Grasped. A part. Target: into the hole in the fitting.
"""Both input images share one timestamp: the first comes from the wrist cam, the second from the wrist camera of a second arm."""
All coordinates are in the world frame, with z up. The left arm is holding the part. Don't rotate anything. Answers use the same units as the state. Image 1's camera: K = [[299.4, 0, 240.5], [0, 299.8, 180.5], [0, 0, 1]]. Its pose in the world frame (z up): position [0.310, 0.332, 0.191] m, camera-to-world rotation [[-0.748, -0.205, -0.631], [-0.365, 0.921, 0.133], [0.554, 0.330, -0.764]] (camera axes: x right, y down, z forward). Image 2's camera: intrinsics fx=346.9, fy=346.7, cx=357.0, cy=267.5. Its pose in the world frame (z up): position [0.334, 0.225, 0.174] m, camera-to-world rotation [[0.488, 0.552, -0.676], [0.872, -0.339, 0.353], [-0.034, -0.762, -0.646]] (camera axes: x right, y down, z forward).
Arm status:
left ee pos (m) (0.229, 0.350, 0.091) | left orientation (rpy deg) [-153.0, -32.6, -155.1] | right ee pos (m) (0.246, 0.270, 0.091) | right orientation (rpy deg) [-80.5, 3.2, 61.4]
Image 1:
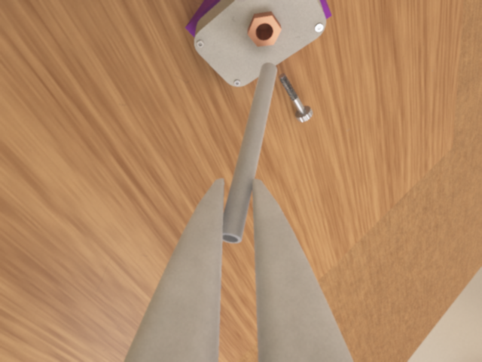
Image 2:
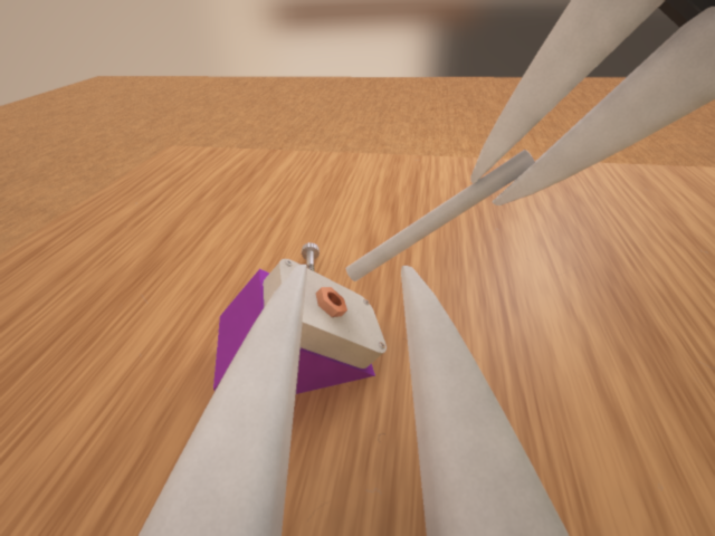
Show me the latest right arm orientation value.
[-80.5, 3.2, 61.4]
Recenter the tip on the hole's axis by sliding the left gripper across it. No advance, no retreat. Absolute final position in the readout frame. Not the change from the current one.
(0.242, 0.340, 0.097)
